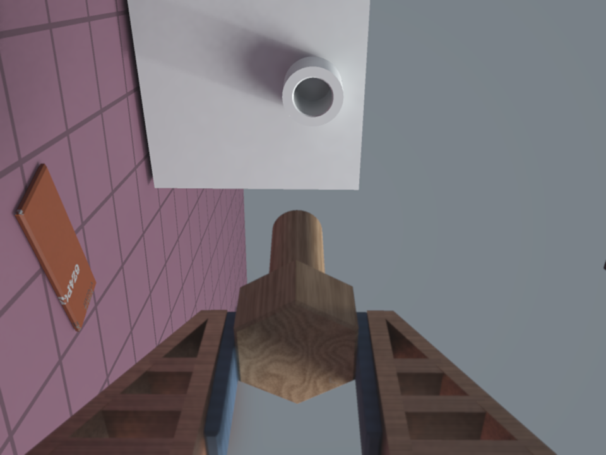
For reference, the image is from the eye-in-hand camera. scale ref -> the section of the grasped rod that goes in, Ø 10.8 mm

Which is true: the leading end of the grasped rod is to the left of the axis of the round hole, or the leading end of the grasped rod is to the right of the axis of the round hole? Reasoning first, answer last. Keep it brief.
Leading end at (297, 228), round hole at (312, 97)
Gap along the axis ≈ 87.9 mm
Pushed straight in, it lands at (302, 99)
Its miss has a component of 10.4 px to the left
Scale that way ≈ 2.85 px/mm
Offset = 10.4 / 2.85 = 3.6 mm
So: Left
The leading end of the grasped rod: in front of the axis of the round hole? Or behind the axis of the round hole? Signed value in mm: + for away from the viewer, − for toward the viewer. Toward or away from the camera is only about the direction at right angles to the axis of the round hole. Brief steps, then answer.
Leading end at (297, 228), round hole at (312, 97)
Gap along the axis ≈ 87.9 mm
Pushed straight in, it lands at (302, 99)
Its miss has a component of 2.4 px away from the viewer
Scale that way ≈ 2.79 px/mm
Offset = 2.4 / 2.79 = 0.9 mm
So: 0.9
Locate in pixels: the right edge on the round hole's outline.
(332, 97)
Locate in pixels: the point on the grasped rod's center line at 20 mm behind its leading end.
(296, 282)
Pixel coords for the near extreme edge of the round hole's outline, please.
(313, 77)
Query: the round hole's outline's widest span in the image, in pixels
39
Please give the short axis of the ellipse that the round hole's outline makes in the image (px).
38
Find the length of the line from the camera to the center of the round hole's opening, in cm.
20.4 cm
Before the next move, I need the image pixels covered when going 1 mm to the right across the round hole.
2.9
